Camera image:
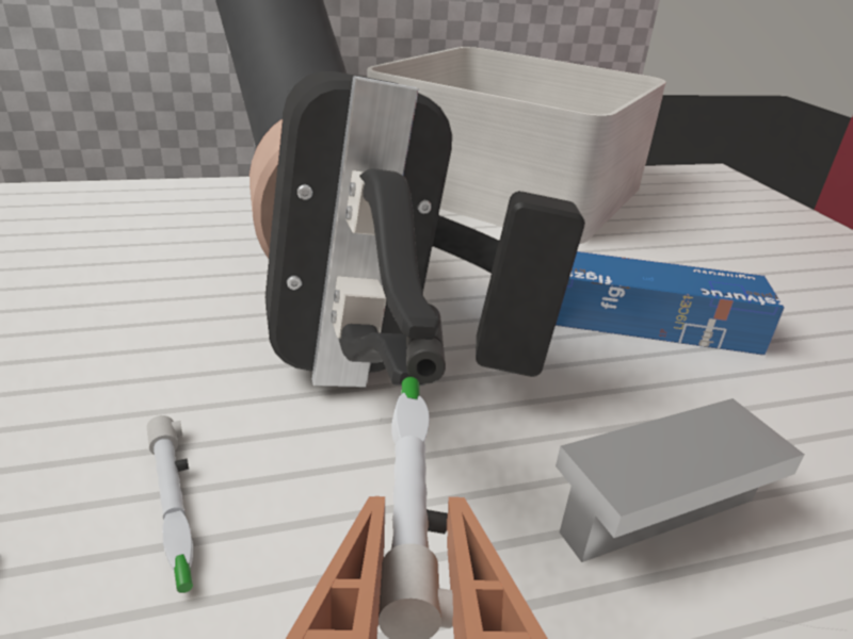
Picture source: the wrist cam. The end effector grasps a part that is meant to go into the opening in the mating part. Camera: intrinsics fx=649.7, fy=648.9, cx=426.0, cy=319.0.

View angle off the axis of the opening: 28°
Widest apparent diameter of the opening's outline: 20 px
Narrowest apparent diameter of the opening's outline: 18 px
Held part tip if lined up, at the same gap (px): (426, 367)
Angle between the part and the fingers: 13°
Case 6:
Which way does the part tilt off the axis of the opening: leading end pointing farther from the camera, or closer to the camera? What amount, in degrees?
0°
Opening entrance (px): (426, 367)
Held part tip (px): (410, 384)
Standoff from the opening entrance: 0.1 mm
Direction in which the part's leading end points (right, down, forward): [-0.02, -0.40, 0.91]
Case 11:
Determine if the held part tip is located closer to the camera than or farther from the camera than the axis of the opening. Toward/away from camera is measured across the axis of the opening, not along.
Farther
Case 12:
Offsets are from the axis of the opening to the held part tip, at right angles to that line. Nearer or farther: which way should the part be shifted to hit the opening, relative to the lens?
Nearer
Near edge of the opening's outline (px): (426, 358)
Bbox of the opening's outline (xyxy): [416, 358, 436, 376]
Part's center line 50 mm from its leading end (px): (410, 523)
